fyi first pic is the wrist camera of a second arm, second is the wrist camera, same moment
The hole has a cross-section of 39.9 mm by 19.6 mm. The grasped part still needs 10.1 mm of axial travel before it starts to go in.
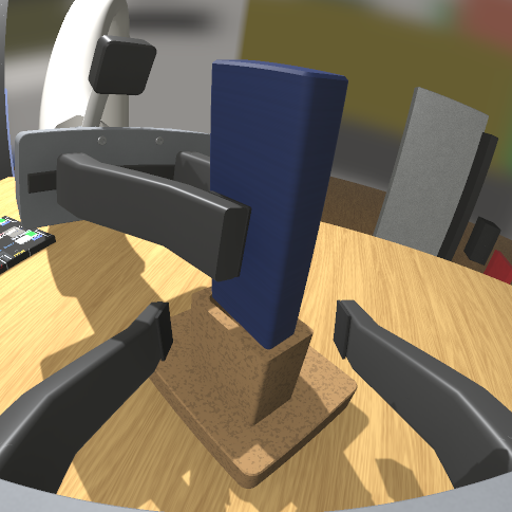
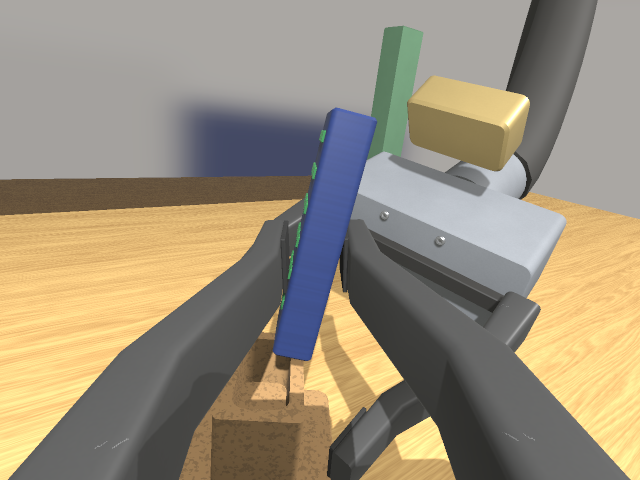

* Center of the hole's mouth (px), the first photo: [250, 312]
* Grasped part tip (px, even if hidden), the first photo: [251, 314]
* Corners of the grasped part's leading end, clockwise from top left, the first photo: [213, 296], [237, 284], [293, 333], [267, 350]
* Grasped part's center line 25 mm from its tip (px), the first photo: [256, 262]
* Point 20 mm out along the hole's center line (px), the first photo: [256, 273]
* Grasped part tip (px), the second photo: [293, 334]
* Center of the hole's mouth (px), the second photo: [264, 369]
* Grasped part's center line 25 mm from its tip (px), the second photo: [307, 277]
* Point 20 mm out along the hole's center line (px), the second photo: [268, 324]
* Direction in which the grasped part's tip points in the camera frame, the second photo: [-0.24, 0.93, 0.26]
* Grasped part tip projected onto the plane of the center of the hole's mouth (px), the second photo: [290, 355]
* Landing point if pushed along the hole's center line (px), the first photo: [248, 333]

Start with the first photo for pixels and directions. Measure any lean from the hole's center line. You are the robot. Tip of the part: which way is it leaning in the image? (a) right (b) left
a

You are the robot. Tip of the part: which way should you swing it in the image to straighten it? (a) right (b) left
b

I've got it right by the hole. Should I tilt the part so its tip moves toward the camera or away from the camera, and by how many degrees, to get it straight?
Tip toward the camera, 8°

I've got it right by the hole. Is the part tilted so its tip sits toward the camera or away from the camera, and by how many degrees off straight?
Tip away from the camera, 8°

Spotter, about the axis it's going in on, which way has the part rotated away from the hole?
Clockwise

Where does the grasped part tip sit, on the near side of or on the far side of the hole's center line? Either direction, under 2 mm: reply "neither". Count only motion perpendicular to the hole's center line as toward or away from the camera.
Near side

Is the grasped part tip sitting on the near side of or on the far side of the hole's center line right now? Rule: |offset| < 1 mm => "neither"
Near side

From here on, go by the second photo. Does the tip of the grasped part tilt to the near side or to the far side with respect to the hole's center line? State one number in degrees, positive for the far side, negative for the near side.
-4

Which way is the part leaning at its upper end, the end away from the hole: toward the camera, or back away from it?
Back away from it

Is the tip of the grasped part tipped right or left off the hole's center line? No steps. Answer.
Left

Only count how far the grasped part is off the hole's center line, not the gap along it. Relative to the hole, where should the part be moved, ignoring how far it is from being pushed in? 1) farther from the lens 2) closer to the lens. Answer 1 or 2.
2

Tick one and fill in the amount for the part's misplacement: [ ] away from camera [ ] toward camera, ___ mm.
Away from camera, 9.6 mm
